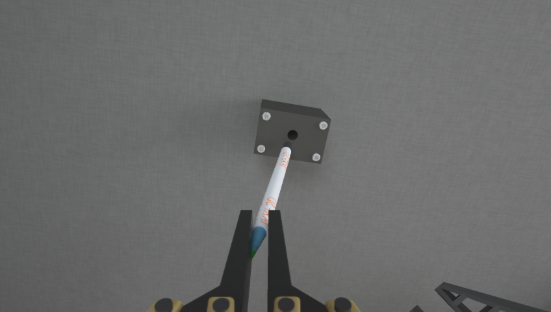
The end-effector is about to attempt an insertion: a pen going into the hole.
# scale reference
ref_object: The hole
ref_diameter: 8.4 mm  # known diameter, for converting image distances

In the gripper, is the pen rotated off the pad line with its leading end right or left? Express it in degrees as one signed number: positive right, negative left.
+10
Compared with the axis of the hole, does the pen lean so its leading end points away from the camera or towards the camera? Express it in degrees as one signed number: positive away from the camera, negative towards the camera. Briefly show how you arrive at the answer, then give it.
Leading end at (288, 145)
50 mm back along its center line: (278, 173)
If it were straight, that would be at (292, 168)
The difference has a component of 2.8 px away from the camera
At about 1.48 px/mm, that's 2.8 / 1.48 = 1.9 mm
Its rear end leans asin(1.9 / 50) = 2° that way, so its leading end points towards the camera
So: -2
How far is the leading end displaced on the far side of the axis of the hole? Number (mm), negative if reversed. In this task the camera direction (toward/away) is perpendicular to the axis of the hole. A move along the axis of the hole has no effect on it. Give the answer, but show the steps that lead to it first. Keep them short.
Leading end at (288, 145), hole at (292, 135)
Gap along the axis ≈ 6.5 mm
Pushed straight in, it lands at (287, 143)
Its miss has a component of 6.7 px away from the camera
Scale that way ≈ 1.2 px/mm
Offset = 6.7 / 1.2 = 5.6 mm
So: +5.6
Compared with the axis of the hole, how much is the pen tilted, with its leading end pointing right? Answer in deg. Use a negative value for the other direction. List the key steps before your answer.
Leading end at (288, 145)
50 mm back along its center line: (278, 173)
If it were straight, that would be at (292, 168)
The difference has a component of 14.9 px left
At about 1.59 px/mm, that's 14.9 / 1.59 = 9.4 mm
Its rear end leans asin(9.4 / 50) = 11° that way, so its leading end points right
So: +11
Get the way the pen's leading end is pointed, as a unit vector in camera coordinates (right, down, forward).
[0.16, -0.39, 0.91]
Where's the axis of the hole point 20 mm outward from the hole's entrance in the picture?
(294, 141)
